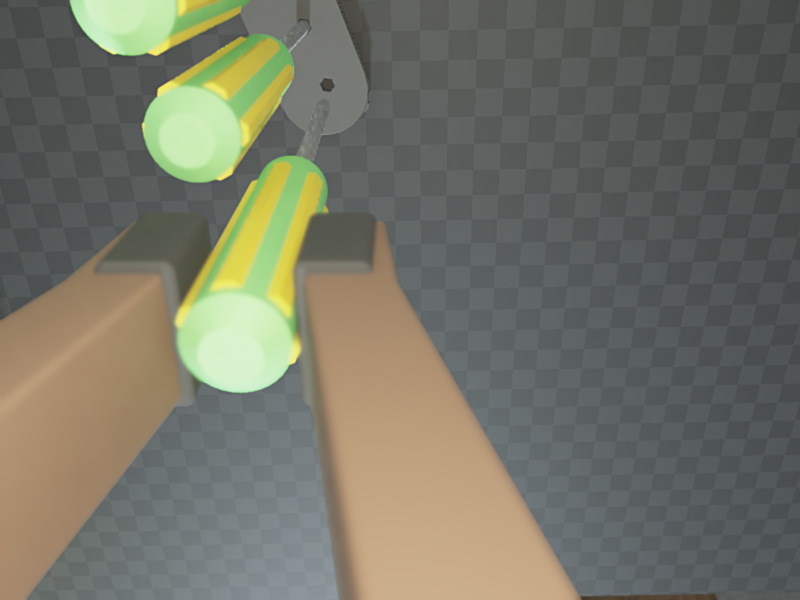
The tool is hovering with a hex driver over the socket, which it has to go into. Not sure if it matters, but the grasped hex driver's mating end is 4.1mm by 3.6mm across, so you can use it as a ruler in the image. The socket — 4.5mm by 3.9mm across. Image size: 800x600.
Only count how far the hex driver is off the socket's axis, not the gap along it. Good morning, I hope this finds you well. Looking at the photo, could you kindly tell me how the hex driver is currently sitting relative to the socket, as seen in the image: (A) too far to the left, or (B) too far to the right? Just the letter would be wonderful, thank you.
B
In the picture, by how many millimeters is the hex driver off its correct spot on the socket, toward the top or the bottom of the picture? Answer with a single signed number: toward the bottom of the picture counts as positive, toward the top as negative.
+2.1 mm
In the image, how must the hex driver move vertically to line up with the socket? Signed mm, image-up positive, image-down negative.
+2.1 mm
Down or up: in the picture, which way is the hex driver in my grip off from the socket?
down
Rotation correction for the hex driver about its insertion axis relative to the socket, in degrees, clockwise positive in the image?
-20.9
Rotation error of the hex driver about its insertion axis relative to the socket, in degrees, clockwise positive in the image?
+20.9
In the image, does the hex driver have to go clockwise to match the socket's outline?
No.
